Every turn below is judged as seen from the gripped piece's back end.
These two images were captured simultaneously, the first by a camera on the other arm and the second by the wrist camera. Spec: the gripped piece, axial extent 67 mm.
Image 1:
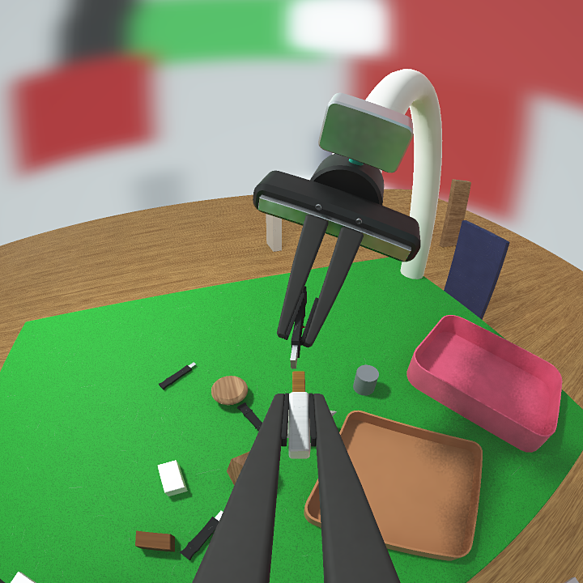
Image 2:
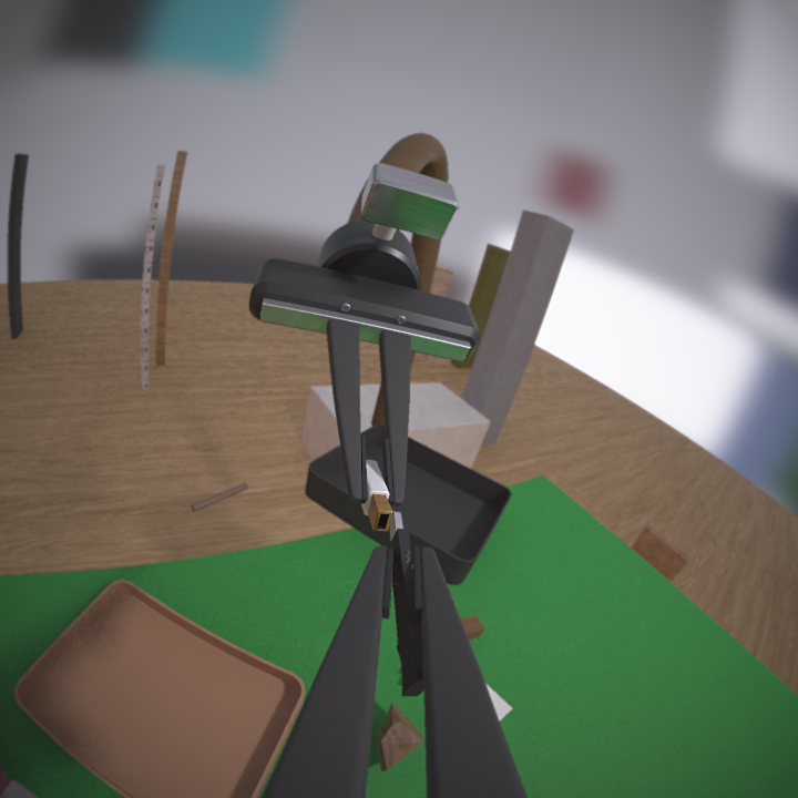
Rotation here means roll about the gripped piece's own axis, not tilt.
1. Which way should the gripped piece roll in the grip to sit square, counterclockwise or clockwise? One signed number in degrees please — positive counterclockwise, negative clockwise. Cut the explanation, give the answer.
18
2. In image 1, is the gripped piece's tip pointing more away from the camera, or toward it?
toward
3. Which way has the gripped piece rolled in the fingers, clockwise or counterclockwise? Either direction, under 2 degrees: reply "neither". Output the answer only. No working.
clockwise
